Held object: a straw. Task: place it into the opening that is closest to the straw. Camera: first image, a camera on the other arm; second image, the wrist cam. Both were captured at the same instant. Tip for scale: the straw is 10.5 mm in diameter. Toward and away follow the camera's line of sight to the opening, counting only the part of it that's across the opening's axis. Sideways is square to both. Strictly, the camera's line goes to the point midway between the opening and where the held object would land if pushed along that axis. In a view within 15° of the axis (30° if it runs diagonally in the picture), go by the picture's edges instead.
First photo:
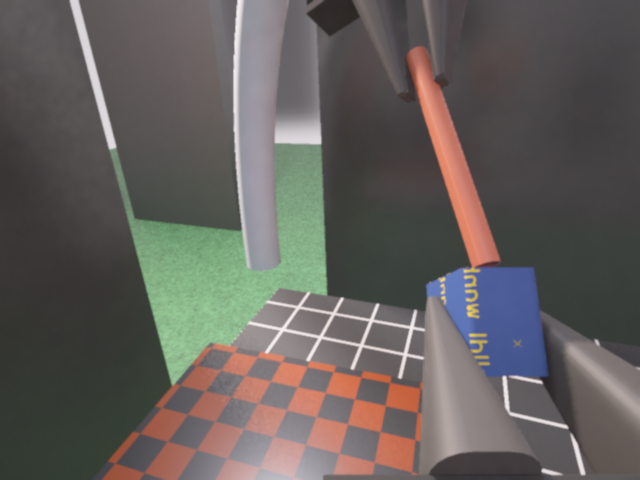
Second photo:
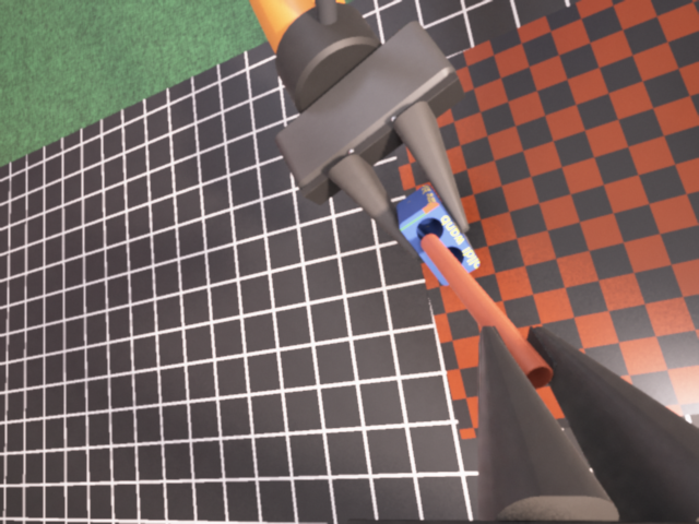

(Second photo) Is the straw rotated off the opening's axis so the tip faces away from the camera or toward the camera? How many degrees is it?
Toward, 5°
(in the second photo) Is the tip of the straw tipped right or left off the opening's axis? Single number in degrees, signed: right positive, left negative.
-11
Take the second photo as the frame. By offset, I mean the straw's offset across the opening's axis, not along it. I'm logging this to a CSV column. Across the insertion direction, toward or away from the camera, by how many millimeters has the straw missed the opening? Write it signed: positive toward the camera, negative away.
-5.6
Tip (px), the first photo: (486, 265)
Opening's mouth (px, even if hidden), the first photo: (483, 273)
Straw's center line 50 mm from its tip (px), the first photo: (451, 158)
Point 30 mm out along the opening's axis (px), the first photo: (475, 198)
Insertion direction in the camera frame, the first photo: [0.00, 0.97, -0.24]
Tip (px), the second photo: (429, 242)
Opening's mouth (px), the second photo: (429, 230)
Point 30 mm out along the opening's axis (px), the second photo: (437, 252)
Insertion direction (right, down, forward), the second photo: [0.05, -0.44, 0.90]
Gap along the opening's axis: 3.9 mm
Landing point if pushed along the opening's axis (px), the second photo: (428, 240)
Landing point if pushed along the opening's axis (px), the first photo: (487, 275)
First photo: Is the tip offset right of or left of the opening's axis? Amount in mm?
Right, 1.6 mm
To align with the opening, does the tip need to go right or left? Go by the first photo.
Left
